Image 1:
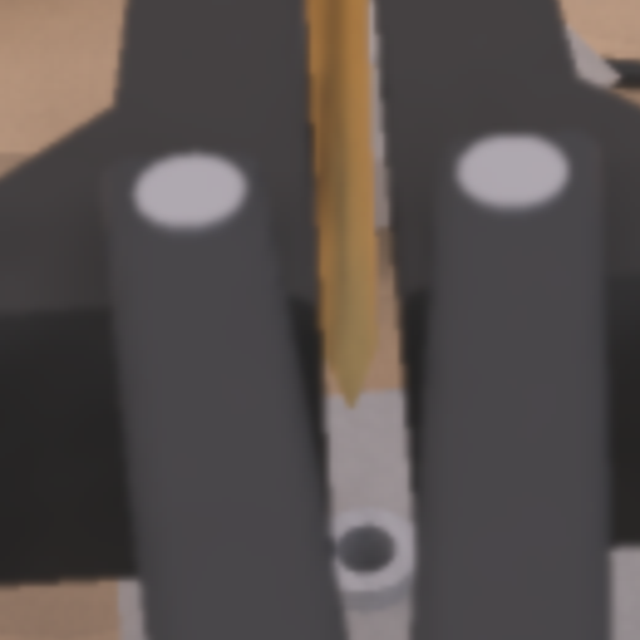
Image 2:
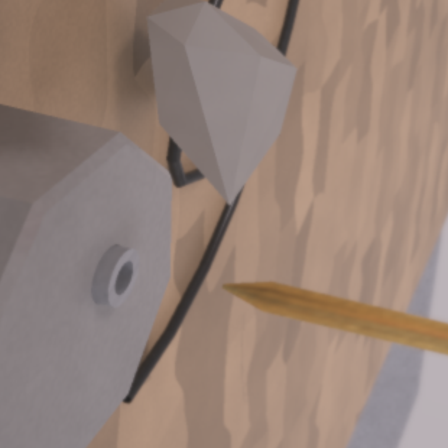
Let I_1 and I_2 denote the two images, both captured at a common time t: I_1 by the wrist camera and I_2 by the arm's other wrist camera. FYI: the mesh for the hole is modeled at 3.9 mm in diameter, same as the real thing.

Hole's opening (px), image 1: (365, 549)
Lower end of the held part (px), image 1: (351, 406)
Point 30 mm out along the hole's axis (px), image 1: (338, 209)
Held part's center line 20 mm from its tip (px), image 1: (342, 159)
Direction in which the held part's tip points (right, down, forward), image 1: [0.03, 0.80, 0.59]
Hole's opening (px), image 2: (124, 277)
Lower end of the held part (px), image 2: (222, 286)
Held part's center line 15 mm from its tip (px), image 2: (350, 316)
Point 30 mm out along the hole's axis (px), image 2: (379, 340)
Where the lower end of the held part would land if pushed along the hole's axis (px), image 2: (135, 264)
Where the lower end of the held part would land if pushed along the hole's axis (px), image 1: (360, 518)
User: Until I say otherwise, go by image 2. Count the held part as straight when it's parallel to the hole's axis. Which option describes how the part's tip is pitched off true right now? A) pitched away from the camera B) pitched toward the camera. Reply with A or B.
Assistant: B
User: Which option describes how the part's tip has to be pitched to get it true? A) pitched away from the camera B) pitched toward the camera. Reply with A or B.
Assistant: A
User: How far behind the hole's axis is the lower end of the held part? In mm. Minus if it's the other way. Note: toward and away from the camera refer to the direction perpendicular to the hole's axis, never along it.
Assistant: 2
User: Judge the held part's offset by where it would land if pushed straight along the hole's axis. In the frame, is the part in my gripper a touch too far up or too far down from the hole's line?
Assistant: up
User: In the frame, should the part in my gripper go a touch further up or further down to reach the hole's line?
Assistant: down
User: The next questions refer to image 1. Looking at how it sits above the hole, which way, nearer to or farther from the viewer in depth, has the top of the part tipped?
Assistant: Away from the viewer
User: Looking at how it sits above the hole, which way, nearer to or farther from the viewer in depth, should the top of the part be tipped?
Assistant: Toward the viewer
